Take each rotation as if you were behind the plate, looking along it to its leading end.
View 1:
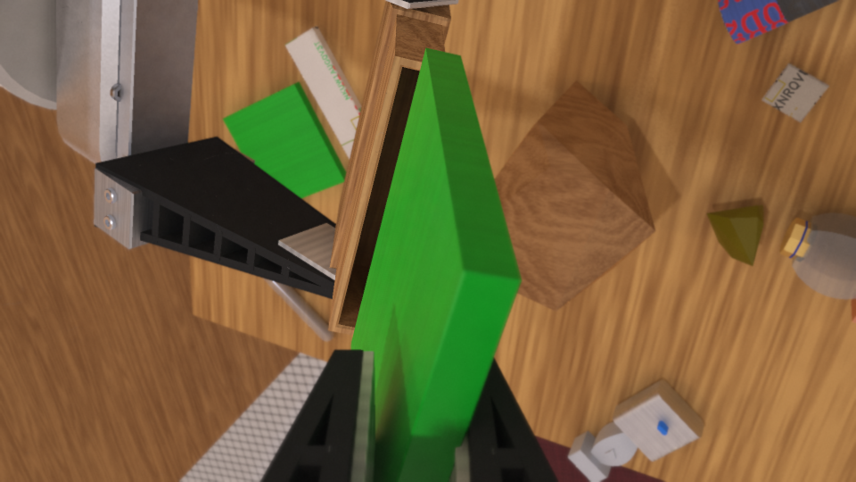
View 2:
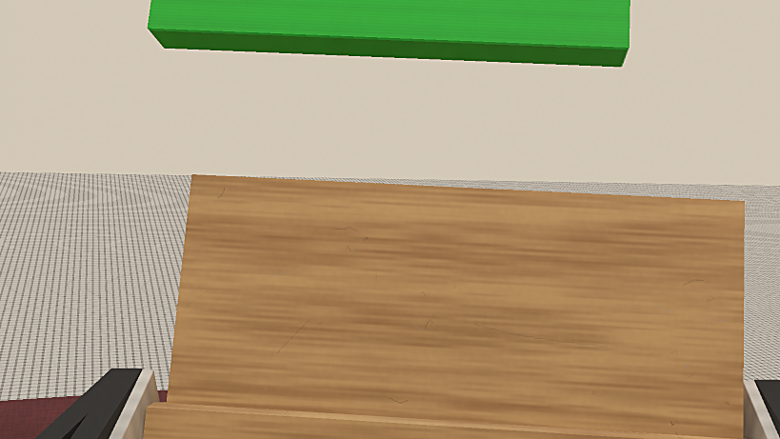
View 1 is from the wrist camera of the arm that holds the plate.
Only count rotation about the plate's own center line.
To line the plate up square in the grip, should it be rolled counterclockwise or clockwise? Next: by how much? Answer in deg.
13° counterclockwise
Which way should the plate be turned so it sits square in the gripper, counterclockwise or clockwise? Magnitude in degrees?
13° counterclockwise
